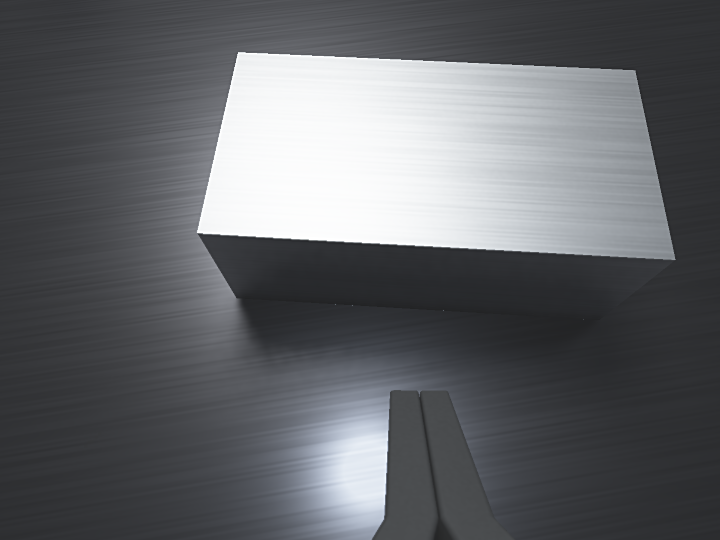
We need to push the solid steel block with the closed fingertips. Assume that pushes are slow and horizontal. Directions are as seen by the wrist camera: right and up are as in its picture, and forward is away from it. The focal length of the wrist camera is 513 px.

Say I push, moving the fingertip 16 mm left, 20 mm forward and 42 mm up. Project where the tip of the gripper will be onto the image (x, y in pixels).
[337, 220]

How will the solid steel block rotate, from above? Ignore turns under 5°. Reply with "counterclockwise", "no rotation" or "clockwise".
clockwise
